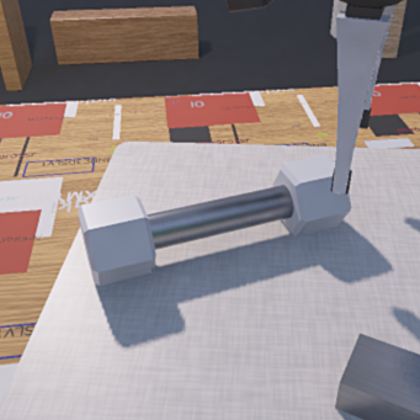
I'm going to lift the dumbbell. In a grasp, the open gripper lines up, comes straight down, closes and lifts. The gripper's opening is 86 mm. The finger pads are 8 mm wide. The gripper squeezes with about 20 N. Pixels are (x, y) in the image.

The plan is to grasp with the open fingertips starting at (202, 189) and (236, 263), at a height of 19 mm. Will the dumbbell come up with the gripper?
Yes.
